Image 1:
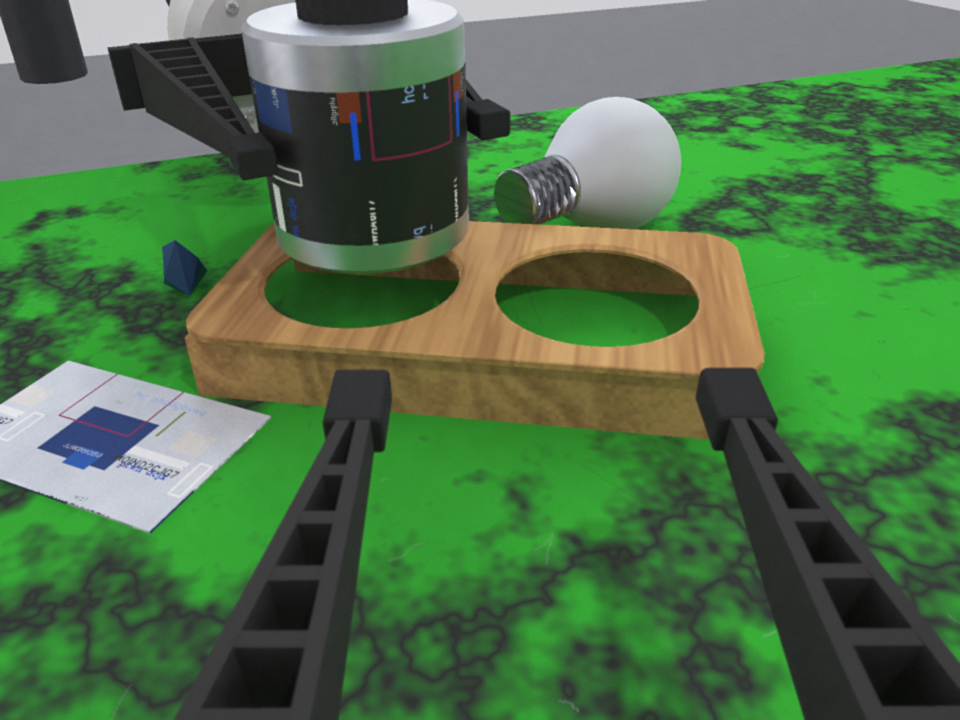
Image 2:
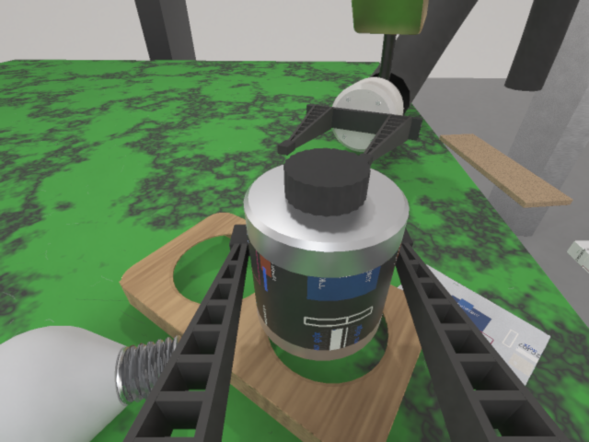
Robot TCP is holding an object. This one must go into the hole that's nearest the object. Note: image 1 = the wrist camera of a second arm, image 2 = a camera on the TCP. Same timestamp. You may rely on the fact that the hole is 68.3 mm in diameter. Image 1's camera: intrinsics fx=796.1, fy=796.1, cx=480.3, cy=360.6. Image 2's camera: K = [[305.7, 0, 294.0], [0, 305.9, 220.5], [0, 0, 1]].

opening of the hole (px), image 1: [362, 275]
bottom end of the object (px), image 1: [374, 232]
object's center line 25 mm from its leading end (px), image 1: [367, 162]
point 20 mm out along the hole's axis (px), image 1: [357, 222]
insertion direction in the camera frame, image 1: [0.01, 0.83, 0.55]
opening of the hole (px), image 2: [327, 320]
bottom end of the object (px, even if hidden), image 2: [318, 304]
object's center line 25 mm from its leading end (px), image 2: [320, 271]
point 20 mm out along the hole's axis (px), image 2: [329, 297]
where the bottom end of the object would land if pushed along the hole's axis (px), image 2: [317, 320]
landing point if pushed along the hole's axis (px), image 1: [377, 272]

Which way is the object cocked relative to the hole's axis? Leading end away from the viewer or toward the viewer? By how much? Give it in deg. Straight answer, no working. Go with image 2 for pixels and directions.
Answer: 0°

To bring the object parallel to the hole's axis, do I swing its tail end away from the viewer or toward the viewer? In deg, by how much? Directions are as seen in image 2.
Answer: 0°
